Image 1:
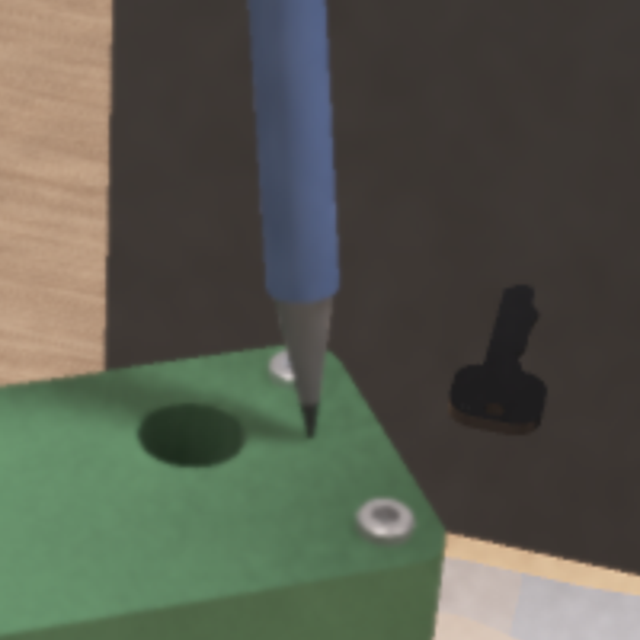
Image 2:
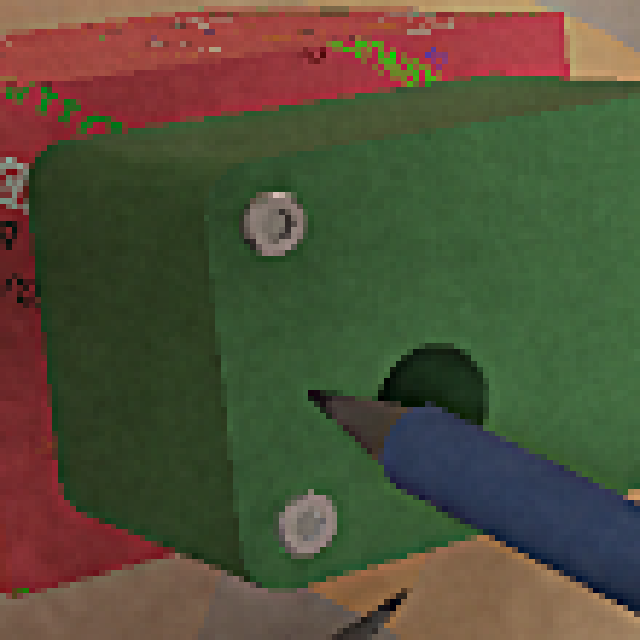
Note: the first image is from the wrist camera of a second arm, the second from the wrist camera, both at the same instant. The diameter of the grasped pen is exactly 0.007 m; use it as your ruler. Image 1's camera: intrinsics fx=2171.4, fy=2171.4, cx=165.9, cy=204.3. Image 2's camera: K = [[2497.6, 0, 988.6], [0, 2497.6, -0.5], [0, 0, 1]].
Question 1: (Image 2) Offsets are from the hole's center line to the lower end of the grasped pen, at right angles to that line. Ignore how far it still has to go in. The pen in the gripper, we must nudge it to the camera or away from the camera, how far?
Away from the camera, 11.8 mm.
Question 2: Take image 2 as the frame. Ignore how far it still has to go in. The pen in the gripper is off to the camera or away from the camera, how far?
To the camera, 11.8 mm.
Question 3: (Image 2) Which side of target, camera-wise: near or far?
Near.
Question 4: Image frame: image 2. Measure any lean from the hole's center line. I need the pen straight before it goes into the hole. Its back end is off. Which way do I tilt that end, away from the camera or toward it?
Toward the camera.
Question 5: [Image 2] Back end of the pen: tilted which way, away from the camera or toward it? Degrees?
Away from the camera, 7°
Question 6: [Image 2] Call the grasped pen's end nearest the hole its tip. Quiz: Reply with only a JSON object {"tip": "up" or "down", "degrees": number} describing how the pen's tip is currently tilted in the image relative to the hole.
{"tip": "up", "degrees": 7}
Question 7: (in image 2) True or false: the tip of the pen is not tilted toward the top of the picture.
False
